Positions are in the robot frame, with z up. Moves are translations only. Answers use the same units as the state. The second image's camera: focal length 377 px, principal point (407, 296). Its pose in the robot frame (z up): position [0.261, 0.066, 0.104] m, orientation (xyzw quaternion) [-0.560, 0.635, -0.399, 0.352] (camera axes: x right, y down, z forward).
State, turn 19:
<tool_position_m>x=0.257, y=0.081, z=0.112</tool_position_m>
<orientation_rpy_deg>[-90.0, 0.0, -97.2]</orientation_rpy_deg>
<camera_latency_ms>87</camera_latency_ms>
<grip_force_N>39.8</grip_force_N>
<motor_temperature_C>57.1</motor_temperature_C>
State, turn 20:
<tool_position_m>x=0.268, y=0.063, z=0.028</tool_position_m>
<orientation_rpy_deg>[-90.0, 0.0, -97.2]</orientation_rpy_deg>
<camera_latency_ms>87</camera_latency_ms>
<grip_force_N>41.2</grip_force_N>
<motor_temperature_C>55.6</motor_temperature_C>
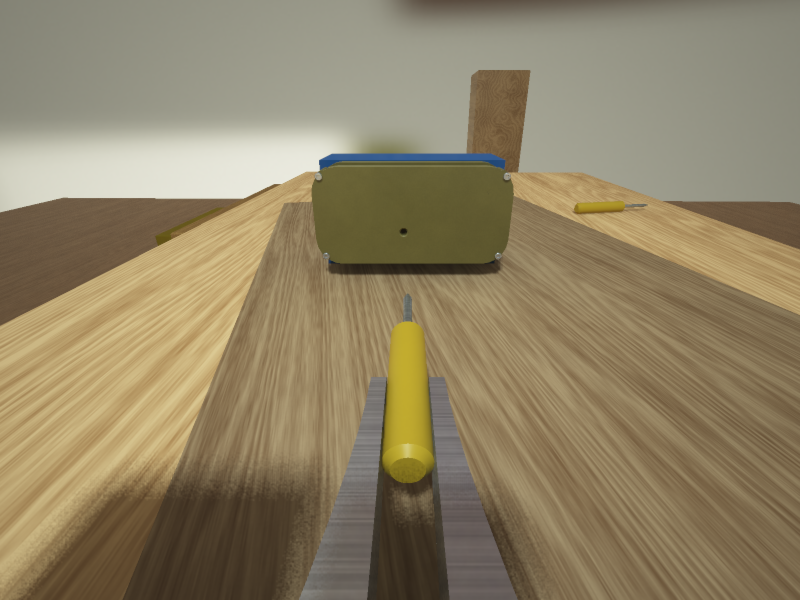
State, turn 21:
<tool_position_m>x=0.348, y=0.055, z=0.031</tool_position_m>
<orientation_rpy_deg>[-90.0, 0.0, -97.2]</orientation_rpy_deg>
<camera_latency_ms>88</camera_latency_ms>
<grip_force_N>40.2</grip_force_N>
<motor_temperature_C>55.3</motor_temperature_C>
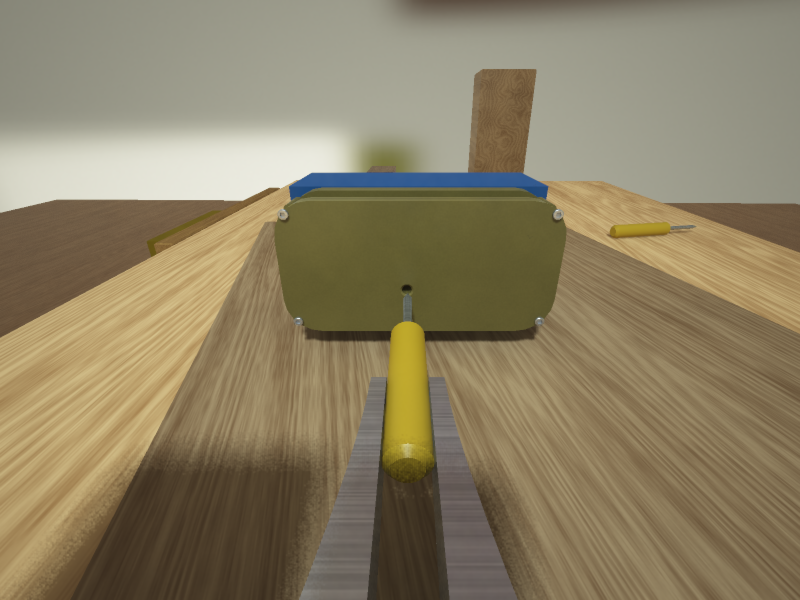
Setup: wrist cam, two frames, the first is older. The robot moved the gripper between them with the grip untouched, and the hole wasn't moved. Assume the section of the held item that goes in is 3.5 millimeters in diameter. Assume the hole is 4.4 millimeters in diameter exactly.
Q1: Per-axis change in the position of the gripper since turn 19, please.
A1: x=0.091, y=-0.026, z=-0.081
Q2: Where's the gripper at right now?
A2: x=0.348, y=0.055, z=0.031
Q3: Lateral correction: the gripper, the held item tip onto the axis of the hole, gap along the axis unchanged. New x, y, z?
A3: x=0.348, y=0.055, z=0.031
